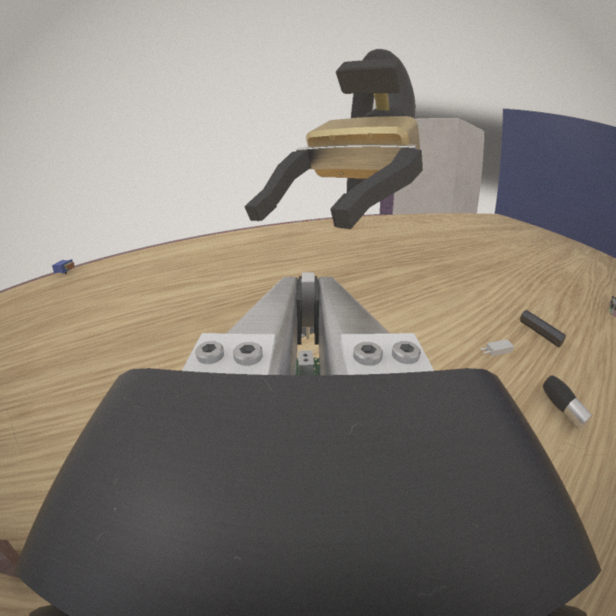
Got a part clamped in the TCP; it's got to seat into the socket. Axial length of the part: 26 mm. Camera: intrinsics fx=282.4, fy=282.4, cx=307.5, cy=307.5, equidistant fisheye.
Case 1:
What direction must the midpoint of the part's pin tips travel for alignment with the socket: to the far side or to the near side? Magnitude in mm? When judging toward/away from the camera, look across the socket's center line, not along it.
far side, 0.8 mm
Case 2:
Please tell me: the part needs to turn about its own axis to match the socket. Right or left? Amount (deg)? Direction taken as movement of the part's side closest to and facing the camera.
Unclear from this view: probably between 6.0° left and 27.0° right. I'd look again from closer, or from another side.
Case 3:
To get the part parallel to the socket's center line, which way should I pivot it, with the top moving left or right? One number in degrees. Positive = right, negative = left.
-0.2
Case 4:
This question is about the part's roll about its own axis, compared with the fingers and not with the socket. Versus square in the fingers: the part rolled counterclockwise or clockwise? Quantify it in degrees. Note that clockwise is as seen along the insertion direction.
Can't tell exactly from this view: probably between 29.0° clockwise and 5.0° counterclockwise. A closer look or another angle would help.
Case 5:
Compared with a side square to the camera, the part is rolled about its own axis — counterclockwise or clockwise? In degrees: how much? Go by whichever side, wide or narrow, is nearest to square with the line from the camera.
Hard to tell from this view: probably between 23.0° clockwise and 10.0° counterclockwise. A closer look or another angle would help.
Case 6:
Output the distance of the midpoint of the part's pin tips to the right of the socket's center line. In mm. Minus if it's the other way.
0.9
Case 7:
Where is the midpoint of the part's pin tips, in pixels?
[307, 335]
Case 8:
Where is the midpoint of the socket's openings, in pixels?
[305, 357]
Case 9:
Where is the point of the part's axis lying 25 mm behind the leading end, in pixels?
[308, 279]
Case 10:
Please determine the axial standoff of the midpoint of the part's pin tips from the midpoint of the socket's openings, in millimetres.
11.8 mm
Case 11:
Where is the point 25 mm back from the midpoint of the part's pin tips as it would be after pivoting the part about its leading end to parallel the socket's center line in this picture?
[307, 279]
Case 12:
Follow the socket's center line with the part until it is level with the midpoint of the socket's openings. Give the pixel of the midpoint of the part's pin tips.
[307, 358]
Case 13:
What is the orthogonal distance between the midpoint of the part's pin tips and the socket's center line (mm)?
1.2 mm
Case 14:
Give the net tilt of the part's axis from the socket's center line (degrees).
1.4°
